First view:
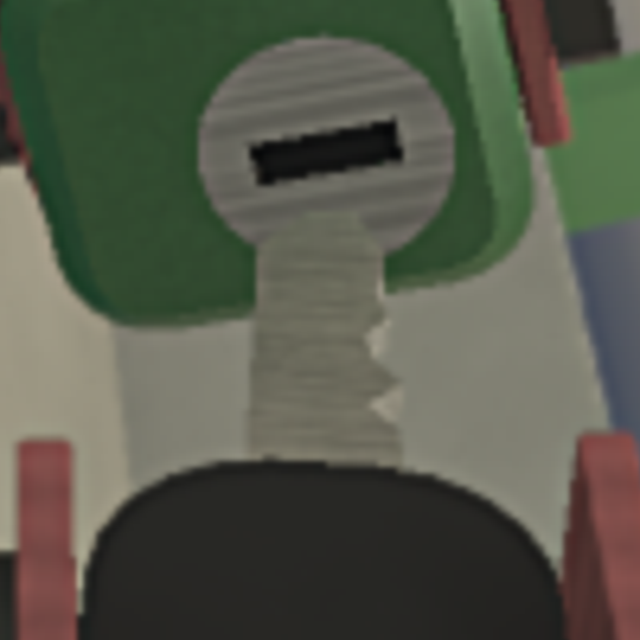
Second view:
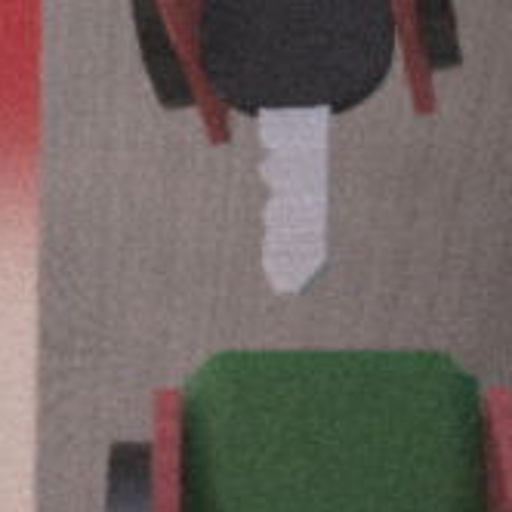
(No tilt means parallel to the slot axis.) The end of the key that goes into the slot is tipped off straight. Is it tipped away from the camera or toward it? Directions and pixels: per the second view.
toward
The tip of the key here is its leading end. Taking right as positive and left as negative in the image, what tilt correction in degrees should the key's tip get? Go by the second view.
3°
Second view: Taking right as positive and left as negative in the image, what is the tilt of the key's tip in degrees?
-3°
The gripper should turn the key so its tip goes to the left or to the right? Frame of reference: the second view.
So the tip goes to the right.
